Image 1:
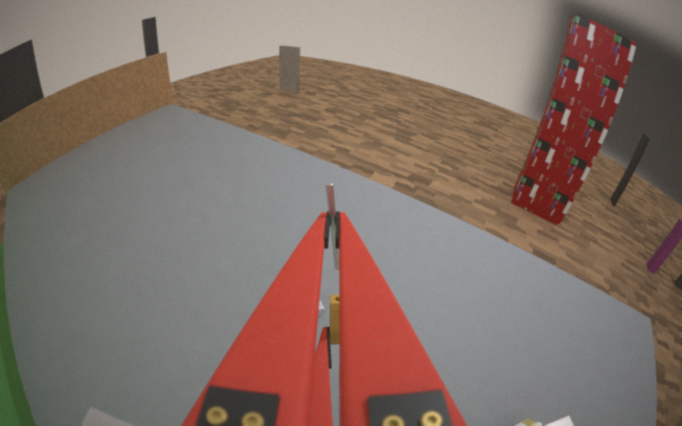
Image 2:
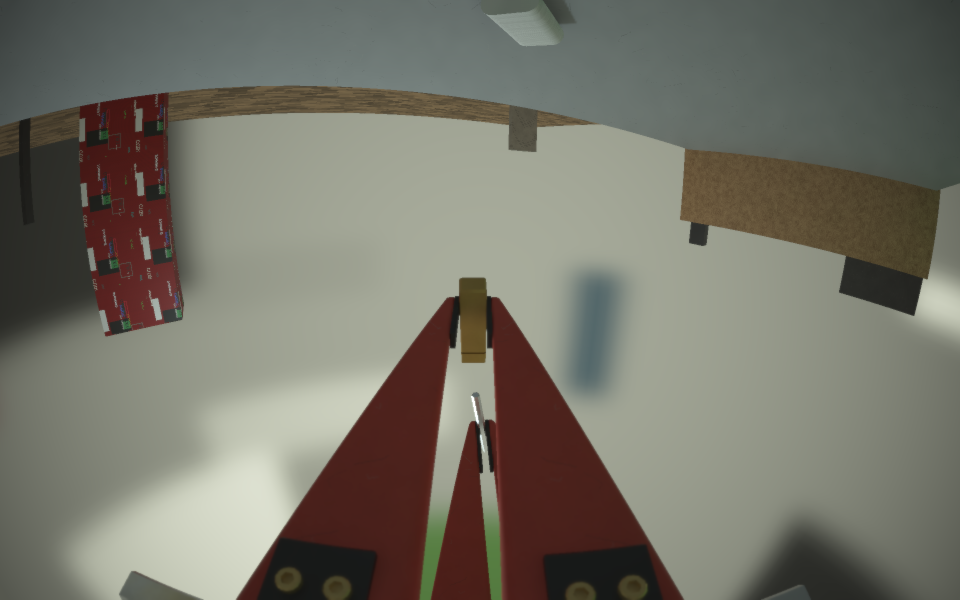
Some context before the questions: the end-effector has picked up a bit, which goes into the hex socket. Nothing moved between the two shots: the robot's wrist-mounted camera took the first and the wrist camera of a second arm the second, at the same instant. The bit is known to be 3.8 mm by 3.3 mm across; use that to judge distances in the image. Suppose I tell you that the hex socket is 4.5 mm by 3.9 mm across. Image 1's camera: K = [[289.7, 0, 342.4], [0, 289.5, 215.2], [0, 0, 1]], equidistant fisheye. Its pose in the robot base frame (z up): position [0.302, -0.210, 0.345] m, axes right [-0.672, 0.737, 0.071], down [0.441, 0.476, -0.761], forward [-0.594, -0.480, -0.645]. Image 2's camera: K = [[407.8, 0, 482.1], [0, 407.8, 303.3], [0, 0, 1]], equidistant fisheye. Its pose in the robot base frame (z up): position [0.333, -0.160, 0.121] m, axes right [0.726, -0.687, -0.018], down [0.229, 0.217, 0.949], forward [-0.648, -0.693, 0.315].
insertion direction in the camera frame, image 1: [-0.03, 0.93, 0.36]
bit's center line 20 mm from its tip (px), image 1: (334, 236)
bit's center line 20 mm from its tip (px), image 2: (480, 420)
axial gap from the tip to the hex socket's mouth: 23.2 mm
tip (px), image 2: (475, 394)
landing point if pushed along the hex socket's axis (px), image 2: (475, 359)
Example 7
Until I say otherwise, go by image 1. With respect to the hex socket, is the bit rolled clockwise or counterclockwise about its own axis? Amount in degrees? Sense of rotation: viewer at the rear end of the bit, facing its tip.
Unclear from this view: probably between 30 degrees clockwise and 7 degrees counterclockwise. A closer look or another angle would help.
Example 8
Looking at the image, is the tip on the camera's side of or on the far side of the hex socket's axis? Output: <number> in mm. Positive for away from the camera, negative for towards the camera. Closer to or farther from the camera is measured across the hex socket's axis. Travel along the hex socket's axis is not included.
-2.2
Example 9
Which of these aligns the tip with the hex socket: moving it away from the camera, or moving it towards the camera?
away
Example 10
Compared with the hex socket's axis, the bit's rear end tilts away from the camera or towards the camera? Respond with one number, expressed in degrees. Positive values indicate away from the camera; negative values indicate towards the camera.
0
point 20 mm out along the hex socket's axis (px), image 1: (339, 271)
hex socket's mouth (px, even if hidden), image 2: (473, 355)
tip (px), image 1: (338, 268)
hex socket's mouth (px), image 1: (338, 298)
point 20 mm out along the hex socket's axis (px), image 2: (473, 386)
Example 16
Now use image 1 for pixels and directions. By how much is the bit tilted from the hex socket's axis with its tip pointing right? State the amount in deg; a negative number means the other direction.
7
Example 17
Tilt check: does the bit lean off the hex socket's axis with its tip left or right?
right
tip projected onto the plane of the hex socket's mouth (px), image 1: (337, 300)
